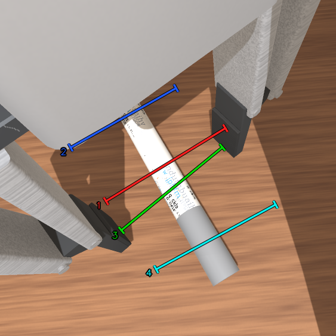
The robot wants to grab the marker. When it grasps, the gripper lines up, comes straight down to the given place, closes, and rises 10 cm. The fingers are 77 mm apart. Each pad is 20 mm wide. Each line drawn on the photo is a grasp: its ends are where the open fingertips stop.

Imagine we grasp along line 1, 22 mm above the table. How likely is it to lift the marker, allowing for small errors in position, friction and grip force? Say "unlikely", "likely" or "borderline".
unlikely
